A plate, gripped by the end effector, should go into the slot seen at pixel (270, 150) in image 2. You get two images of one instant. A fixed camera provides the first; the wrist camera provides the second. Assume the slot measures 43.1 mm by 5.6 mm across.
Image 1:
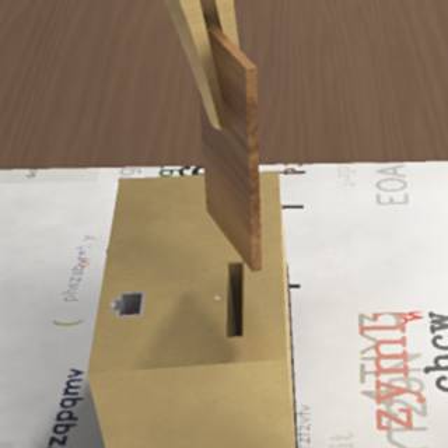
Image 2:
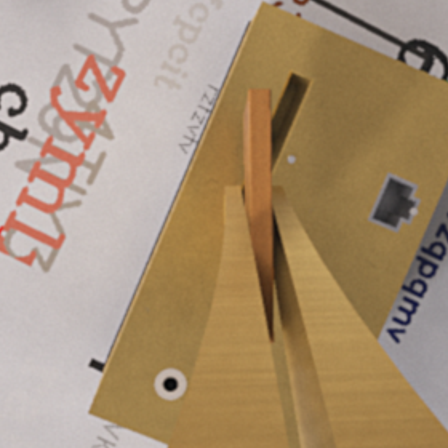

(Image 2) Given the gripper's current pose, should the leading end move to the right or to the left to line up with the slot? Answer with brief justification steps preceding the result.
Leading end at (251, 198), slot at (270, 150)
Gap along the axis ≈ 15.8 mm
Pushed straight in, it lands at (247, 193)
Its miss has a component of 22.3 px to the left
Scale that way ≈ 3.71 px/mm
Offset = 22.3 / 3.71 = 6.0 mm
Answer: right

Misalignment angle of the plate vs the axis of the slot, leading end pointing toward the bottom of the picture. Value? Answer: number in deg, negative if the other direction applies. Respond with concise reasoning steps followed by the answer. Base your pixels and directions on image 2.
Leading end at (251, 198)
50 mm back along its center line: (257, 207)
If it were straight, that would be at (269, 219)
The difference has a component of 11.7 px toward the top of the picture
At about 5.17 px/mm, that's 11.7 / 5.17 = 2.3 mm
Its back end leans asin(2.3 / 50) = 3° that way, so its leading end points toward the bottom of the picture
Answer: 3

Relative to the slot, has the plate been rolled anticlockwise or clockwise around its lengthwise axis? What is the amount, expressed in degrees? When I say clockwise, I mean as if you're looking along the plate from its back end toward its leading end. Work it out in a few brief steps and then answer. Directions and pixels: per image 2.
Across its leading end, its midline runs from (244, 198) to (258, 198)
Matched to the slot, that would run from (245, 195) to (258, 200)
So it's rolled about 24° anticlockwise
Answer: 24 degrees anticlockwise

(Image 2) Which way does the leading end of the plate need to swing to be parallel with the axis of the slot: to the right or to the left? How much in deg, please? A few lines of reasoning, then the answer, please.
Leading end at (251, 198)
50 mm back along its center line: (257, 207)
If it were straight, that would be at (269, 219)
The difference has a component of 12.0 px to the left
At about 5.18 px/mm, that's 12.0 / 5.18 = 2.3 mm
Its back end leans asin(2.3 / 50) = 3° that way, so its leading end points to the right
Answer: 3 degrees left

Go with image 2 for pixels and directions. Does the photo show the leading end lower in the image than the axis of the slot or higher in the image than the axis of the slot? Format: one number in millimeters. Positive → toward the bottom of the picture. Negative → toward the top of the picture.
11.5

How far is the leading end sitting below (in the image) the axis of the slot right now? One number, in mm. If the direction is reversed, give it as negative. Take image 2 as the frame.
11.5
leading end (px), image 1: (233, 240)
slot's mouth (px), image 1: (234, 297)
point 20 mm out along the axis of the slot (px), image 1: (229, 251)
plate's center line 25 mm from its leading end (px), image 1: (230, 180)
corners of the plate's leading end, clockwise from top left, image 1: (206, 211), (215, 209), (262, 270), (252, 273)
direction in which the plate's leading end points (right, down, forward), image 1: [-0.08, 0.75, 0.66]
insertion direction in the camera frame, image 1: [-0.01, 0.76, 0.65]
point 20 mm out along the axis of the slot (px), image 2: (277, 152)
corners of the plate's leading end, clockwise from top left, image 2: (243, 116), (257, 116), (259, 279), (245, 279)
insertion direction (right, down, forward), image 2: [-0.05, -0.06, 1.00]
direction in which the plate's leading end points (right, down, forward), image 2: [-0.01, -0.02, 1.00]
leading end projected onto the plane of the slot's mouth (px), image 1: (237, 275)

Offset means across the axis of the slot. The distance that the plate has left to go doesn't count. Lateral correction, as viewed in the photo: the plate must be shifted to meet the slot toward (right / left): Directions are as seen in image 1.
Left

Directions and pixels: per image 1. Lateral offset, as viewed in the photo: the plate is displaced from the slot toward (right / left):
Right
